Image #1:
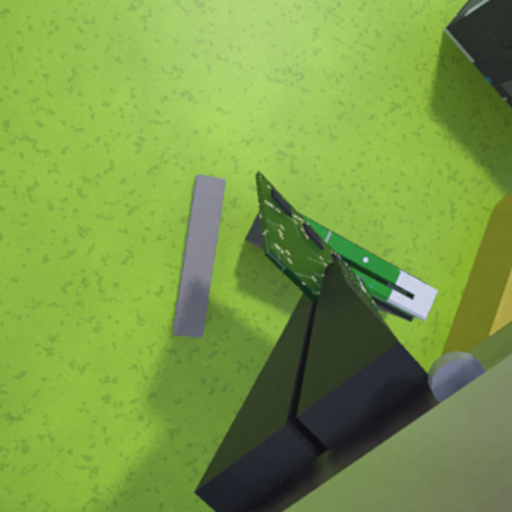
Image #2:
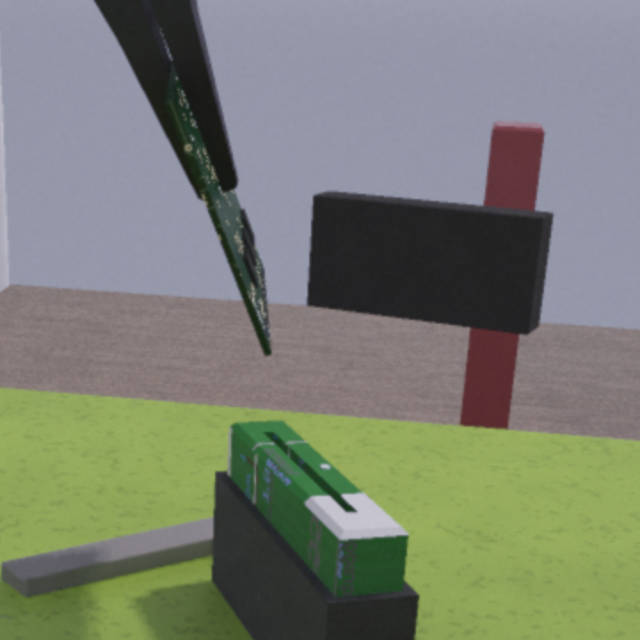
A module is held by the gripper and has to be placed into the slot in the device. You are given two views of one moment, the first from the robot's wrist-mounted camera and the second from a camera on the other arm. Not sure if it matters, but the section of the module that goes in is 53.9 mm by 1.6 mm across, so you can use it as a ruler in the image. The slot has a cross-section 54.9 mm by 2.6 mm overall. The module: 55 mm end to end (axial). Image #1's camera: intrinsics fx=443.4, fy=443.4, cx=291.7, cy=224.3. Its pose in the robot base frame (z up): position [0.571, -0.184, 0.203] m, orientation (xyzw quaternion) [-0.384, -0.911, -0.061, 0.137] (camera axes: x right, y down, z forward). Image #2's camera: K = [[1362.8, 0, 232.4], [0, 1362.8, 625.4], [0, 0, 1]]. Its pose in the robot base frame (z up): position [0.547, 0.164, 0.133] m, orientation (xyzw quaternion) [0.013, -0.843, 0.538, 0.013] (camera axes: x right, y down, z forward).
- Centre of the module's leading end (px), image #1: (313, 231)
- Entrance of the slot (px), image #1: (361, 268)
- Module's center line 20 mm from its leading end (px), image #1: (324, 260)
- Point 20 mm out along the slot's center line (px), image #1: (385, 274)
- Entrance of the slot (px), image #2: (307, 469)
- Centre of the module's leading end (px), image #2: (264, 310)
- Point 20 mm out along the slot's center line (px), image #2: (312, 376)
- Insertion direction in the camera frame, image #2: [-0.04, 0.91, 0.42]
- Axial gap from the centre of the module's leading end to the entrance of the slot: 26.6 mm
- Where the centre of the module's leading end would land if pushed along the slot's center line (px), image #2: (259, 423)
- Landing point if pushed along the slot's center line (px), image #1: (289, 230)

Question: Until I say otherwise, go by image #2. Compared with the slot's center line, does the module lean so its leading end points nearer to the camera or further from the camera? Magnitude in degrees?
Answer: Further, 10 deg

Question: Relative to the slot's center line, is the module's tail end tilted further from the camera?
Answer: No

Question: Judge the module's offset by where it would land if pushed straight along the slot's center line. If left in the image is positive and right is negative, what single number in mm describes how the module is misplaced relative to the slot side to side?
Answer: +11.1 mm

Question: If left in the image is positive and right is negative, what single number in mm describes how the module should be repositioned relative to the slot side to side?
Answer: -11.1 mm

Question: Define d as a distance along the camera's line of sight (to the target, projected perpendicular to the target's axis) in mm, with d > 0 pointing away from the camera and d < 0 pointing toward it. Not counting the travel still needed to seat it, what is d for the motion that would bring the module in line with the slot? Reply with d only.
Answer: -32.1

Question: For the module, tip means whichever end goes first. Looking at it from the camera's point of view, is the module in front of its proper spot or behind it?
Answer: behind

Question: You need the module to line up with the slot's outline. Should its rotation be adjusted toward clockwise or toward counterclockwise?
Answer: It should be adjusted toward counterclockwise.

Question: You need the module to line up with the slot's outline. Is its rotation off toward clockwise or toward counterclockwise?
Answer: It's off toward clockwise.

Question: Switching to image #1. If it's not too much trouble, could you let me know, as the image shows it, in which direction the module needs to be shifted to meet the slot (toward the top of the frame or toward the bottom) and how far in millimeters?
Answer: Toward the bottom of the frame, 10.4 mm

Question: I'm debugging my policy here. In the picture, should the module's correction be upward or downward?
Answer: Downward
